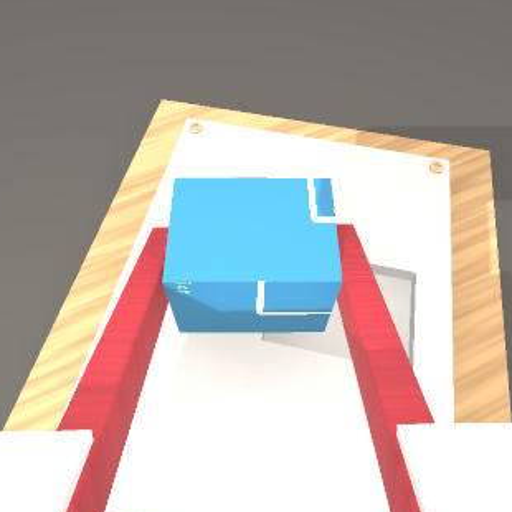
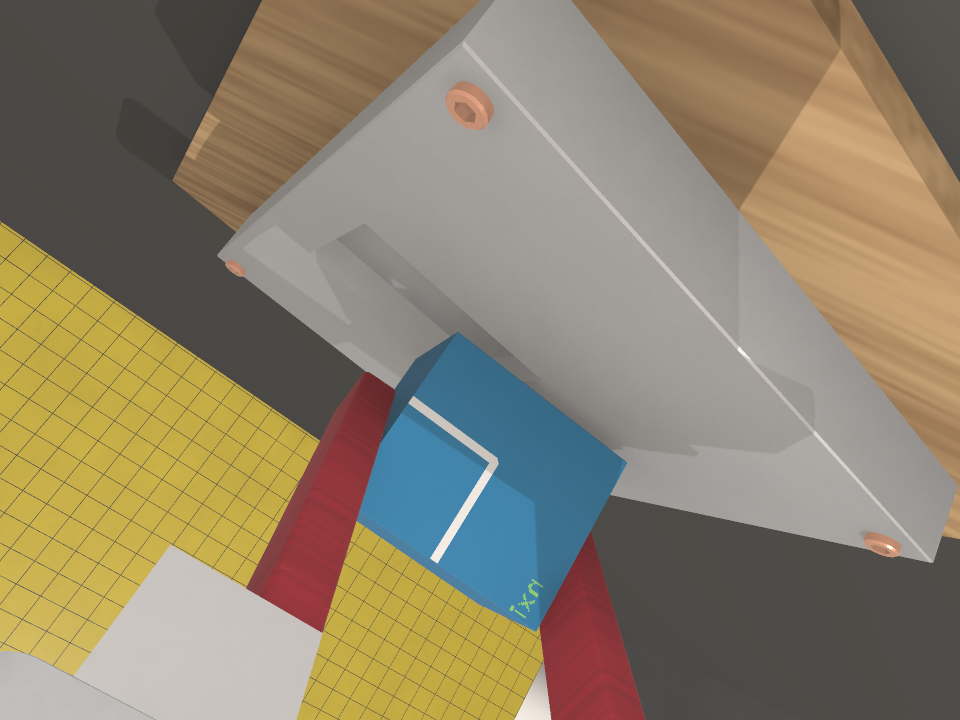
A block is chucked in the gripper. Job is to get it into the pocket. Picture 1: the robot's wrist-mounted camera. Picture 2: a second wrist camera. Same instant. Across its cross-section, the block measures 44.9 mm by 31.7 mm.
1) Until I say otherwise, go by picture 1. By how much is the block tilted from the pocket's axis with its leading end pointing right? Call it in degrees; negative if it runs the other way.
-2

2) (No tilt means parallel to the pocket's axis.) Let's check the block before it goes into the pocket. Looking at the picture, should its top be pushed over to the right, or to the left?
Left

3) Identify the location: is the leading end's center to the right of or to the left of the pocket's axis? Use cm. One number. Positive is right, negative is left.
-3.00

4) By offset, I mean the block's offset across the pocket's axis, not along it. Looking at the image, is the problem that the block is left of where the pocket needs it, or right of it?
It's left of it.

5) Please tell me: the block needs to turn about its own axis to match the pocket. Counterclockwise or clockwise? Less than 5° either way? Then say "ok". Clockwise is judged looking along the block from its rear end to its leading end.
Clockwise

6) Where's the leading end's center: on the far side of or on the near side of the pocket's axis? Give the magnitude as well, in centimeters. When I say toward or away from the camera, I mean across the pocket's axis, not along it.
0.13 cm to the far side

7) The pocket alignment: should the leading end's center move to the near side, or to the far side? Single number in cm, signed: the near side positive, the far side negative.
0.13
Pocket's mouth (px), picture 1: (342, 304)
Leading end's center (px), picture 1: (252, 284)
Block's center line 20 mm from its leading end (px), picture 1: (252, 257)
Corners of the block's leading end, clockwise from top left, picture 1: (187, 241), (316, 241), (324, 332), (179, 333)
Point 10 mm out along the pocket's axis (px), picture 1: (346, 292)
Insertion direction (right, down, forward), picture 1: [0.00, 0.61, 0.79]
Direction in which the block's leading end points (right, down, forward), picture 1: [-0.03, 0.60, 0.80]
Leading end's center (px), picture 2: (514, 407)
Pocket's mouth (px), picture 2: (420, 315)
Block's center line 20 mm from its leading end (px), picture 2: (467, 482)
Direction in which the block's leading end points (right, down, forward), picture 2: [0.52, -0.78, 0.34]
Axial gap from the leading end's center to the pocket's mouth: 0.22 cm
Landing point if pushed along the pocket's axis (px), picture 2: (519, 398)
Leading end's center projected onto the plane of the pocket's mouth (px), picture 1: (252, 287)

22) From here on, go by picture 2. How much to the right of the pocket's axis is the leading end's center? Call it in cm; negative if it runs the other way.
2.75

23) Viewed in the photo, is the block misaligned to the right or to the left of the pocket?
Right
